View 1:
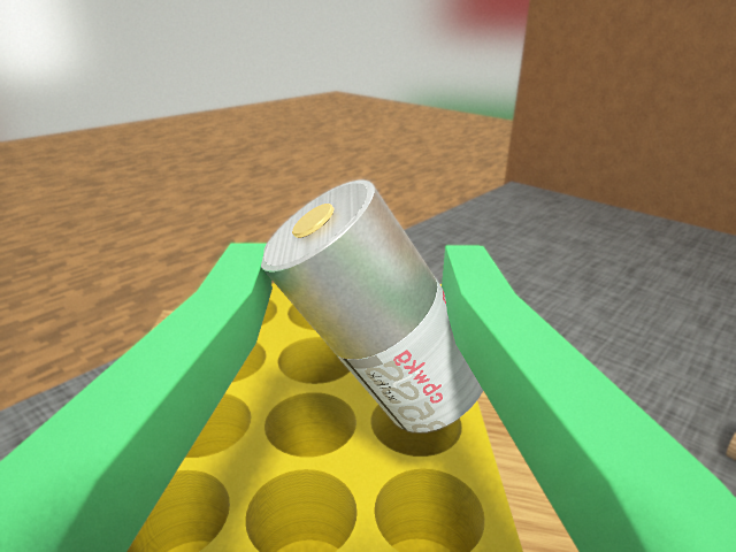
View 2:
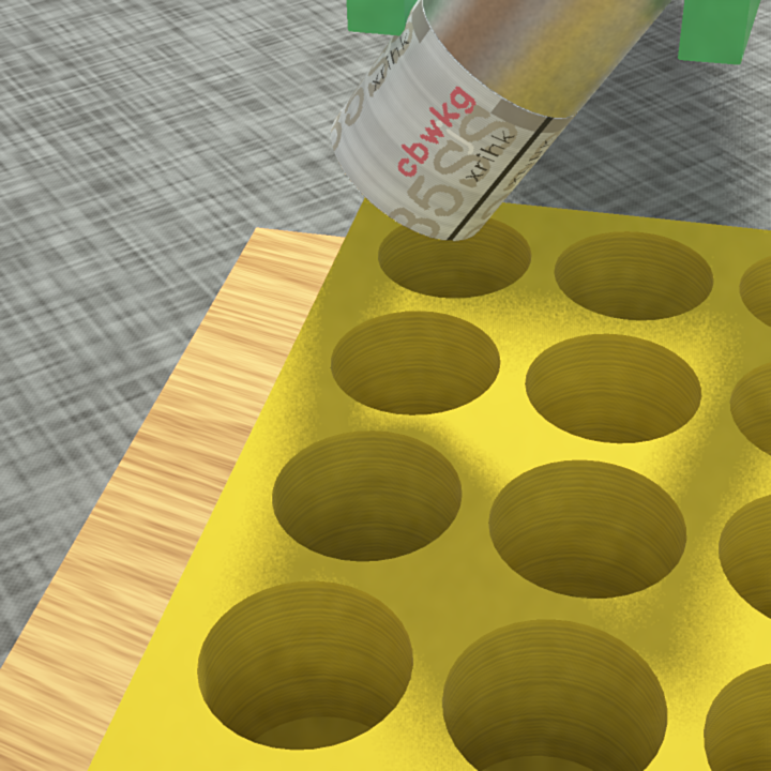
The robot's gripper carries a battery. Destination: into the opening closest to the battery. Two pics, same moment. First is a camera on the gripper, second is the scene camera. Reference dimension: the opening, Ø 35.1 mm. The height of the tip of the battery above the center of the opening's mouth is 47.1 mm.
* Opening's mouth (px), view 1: (429, 511)
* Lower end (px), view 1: (437, 383)
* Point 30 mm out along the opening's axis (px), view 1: (436, 442)
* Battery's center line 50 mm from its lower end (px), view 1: (340, 256)
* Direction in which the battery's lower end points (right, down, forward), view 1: [0.53, 0.72, 0.45]
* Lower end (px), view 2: (407, 174)
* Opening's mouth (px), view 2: (415, 360)
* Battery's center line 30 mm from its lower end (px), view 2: (502, 50)
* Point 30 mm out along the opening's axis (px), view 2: (413, 237)
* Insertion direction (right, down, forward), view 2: [0.03, 0.78, 0.63]
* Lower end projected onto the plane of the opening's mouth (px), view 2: (411, 376)
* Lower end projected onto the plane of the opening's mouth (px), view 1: (425, 497)

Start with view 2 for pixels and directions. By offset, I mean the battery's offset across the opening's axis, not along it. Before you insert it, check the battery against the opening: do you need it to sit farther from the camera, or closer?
Farther

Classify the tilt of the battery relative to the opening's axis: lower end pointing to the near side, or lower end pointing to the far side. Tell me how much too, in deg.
Far side, 5°

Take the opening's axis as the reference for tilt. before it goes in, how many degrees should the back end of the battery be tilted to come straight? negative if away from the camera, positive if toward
-5°

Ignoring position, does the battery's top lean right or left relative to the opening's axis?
Right

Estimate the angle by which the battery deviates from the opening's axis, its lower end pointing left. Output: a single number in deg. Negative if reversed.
33
